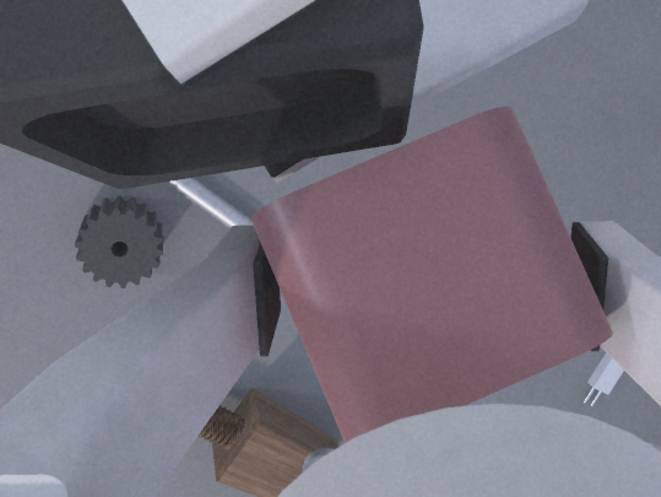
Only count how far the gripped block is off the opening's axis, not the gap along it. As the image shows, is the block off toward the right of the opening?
Yes
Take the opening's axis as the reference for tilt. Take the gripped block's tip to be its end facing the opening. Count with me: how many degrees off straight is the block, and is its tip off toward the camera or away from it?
2 degrees, away from the camera.
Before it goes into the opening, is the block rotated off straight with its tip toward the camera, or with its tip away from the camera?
It's rotated with its tip away from the camera.
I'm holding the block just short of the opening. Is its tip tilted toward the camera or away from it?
Away from the camera.
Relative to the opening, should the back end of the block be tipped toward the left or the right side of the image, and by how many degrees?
Toward the left side, 14 degrees
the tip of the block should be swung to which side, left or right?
right
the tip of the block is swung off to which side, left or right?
left
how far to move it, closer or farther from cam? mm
closer, 25 mm
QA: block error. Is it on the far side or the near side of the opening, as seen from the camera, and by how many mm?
Far side, 25 mm
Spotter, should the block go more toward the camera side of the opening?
Yes
